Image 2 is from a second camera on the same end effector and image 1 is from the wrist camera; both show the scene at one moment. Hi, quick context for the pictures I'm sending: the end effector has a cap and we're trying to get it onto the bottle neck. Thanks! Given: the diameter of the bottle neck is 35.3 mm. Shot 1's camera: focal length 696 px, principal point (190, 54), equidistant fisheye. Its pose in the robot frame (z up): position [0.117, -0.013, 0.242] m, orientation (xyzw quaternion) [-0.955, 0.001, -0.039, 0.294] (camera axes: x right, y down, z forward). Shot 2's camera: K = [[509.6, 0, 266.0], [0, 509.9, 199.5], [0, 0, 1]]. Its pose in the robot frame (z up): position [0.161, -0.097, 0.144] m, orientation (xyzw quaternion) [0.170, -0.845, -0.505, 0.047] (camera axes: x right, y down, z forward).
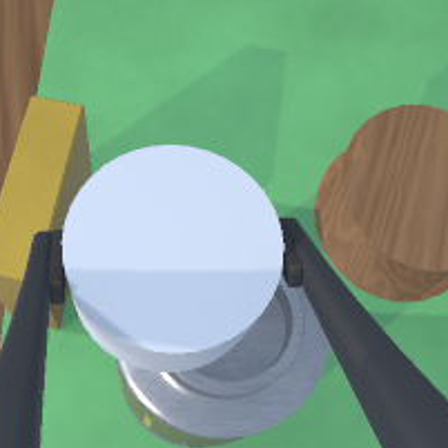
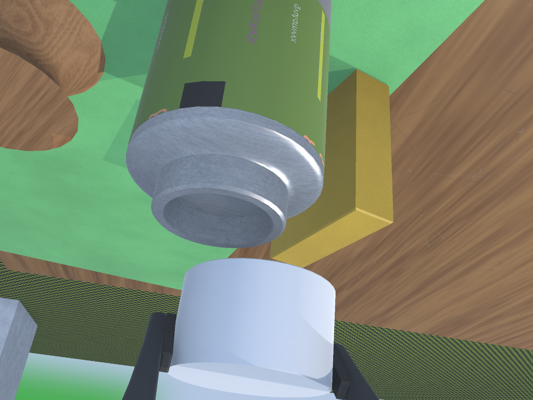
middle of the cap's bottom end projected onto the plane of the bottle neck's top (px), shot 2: (264, 241)
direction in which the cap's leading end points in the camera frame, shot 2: [0.10, -0.87, 0.49]

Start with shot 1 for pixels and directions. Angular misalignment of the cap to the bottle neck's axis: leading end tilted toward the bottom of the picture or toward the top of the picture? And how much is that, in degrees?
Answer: 0.1° down
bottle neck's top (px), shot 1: (230, 319)
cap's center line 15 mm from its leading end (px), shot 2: (253, 344)
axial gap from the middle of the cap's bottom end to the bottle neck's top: 13.3 mm
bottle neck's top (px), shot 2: (218, 221)
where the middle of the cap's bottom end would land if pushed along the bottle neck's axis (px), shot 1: (164, 295)
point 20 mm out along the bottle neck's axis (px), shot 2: (206, 294)
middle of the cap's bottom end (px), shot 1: (166, 279)

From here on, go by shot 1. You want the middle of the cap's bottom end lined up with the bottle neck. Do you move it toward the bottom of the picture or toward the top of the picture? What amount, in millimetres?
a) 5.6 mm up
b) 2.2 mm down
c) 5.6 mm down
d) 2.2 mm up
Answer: c

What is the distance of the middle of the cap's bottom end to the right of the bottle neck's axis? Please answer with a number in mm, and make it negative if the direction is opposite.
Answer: -15.0

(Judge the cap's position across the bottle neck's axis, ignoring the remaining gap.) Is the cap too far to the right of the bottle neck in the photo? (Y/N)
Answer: N
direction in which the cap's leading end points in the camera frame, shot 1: [-0.08, 0.56, 0.82]
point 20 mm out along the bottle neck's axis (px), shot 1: (242, 298)
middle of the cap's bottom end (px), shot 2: (259, 287)
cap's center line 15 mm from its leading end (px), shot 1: (170, 258)

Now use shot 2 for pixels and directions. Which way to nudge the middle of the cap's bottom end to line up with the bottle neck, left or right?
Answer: left

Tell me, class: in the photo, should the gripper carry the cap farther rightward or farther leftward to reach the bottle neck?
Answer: It should carry it farther leftward.
